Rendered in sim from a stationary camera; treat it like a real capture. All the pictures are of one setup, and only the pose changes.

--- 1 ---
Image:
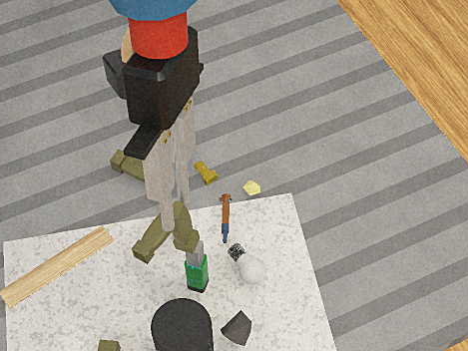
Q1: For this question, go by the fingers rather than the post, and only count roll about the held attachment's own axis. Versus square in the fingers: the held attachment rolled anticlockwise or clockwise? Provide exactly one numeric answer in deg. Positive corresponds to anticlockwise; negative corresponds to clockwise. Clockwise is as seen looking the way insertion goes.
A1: -1
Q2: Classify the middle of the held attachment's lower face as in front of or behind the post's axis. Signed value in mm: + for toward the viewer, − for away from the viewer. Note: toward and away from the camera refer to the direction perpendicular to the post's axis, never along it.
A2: +0.2
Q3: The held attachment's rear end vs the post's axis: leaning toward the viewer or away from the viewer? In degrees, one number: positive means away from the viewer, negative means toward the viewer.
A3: -2
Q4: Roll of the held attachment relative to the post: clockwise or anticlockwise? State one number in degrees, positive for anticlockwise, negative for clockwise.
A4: -2

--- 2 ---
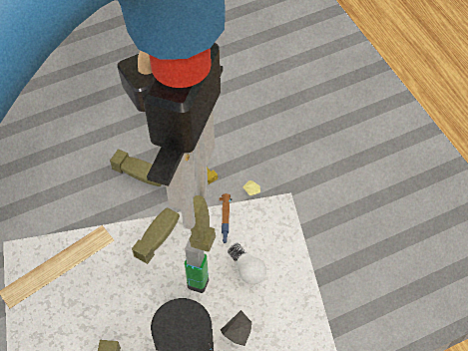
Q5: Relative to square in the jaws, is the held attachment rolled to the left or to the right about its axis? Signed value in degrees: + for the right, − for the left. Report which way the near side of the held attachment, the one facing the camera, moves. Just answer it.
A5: -1
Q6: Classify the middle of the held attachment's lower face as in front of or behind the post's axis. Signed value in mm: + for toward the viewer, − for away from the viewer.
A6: +4.2
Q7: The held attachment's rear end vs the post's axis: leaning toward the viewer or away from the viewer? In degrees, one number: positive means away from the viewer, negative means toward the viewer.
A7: +1
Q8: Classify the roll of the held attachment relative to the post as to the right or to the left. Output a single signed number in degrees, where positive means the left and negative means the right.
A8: +1

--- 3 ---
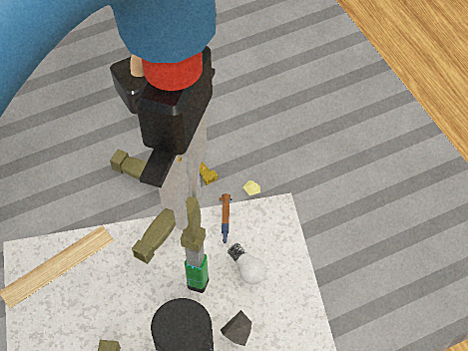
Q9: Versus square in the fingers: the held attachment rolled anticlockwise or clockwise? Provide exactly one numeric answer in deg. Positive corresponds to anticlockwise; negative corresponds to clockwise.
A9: 0
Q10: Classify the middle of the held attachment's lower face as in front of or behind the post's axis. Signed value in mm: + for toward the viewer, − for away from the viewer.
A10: 0.0
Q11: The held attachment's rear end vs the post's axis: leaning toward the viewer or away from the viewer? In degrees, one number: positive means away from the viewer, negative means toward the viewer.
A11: 0
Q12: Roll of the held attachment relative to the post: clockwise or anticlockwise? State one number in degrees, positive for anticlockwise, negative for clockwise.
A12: 0

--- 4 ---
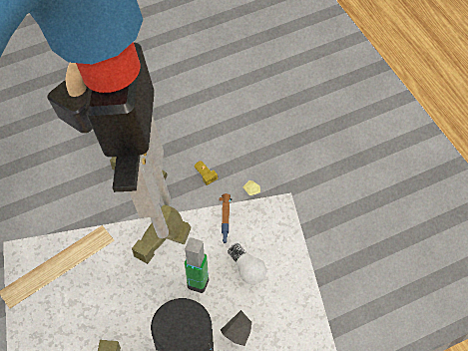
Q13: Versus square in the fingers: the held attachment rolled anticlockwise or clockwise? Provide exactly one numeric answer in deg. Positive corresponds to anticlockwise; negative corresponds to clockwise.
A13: -22
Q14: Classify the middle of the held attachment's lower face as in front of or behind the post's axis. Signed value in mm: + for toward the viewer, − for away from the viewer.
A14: -8.8
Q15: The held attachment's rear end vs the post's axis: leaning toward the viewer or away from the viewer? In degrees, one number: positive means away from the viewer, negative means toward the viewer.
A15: -15
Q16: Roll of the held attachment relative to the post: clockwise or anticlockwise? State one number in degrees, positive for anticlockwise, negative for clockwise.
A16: -3
